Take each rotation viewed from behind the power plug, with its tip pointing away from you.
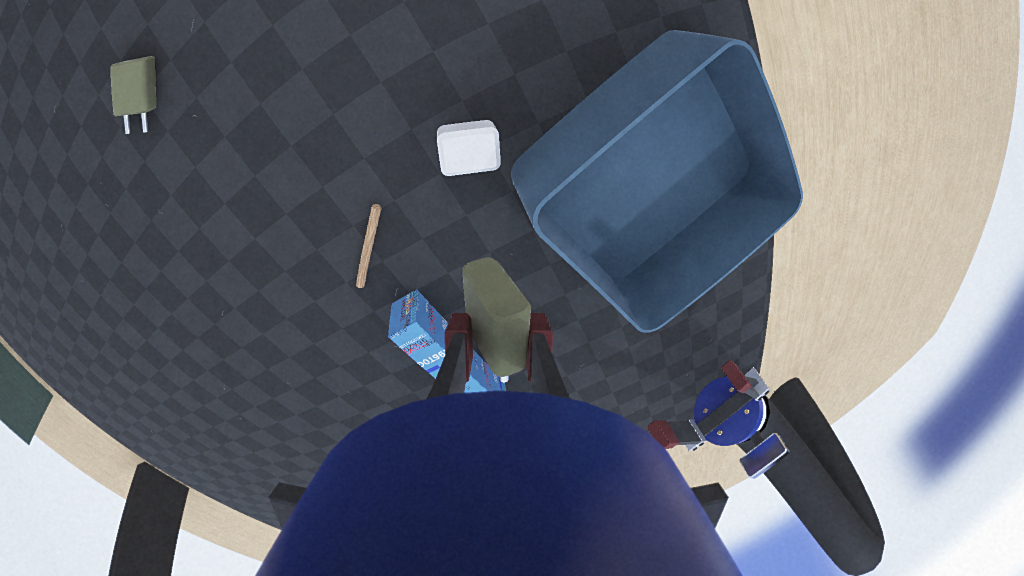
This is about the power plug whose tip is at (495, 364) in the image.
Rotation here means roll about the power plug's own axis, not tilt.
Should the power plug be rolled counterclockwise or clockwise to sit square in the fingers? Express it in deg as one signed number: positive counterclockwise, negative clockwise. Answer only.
-25
